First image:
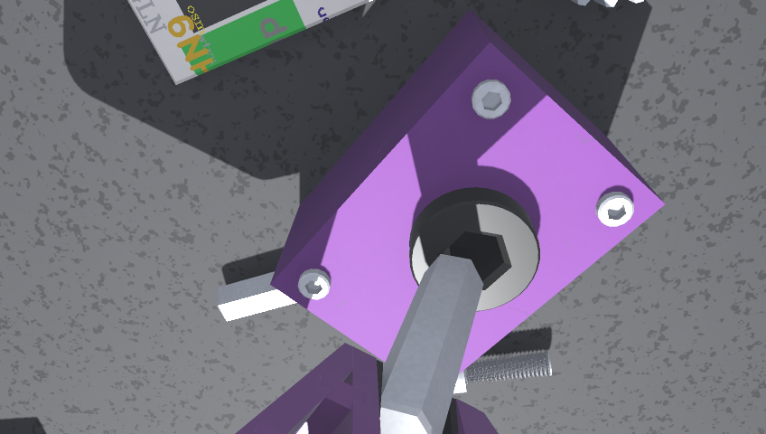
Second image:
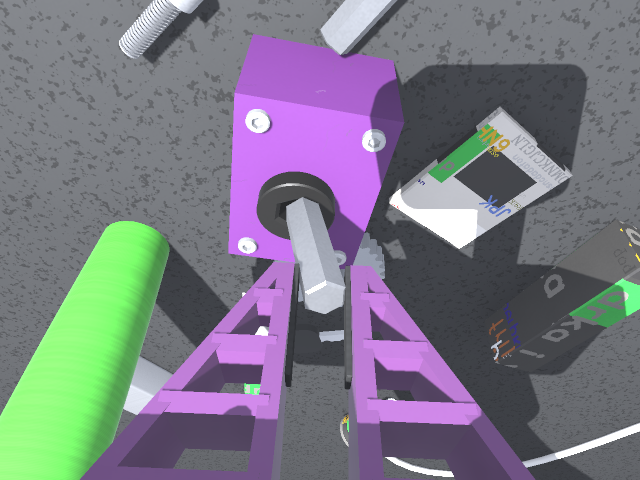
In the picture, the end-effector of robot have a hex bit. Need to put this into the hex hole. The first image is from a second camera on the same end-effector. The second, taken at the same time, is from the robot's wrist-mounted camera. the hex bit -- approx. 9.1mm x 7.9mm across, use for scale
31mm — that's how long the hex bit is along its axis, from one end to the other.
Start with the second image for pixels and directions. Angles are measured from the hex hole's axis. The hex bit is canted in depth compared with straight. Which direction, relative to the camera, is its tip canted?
Away from the camera
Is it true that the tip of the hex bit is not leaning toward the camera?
Yes
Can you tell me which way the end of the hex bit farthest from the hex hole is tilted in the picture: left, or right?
Right
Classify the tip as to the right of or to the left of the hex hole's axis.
Right
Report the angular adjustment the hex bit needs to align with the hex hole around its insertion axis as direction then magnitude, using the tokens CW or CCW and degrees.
CW 8.3
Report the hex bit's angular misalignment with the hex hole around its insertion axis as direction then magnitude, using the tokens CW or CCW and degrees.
CCW 8.3
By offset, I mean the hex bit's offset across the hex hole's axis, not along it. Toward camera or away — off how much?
3 mm toward the camera.
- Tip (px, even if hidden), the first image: (454, 276)
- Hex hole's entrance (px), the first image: (474, 260)
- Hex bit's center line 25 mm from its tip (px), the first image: (411, 395)
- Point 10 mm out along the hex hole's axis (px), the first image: (481, 298)
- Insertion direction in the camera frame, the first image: [0.04, -0.46, 0.89]
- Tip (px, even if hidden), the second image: (302, 211)
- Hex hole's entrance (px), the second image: (295, 214)
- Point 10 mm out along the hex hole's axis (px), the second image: (292, 243)
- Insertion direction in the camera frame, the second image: [0.03, -0.73, 0.68]
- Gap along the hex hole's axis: 2 mm
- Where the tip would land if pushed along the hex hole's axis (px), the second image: (302, 206)
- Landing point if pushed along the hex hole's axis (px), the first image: (453, 269)
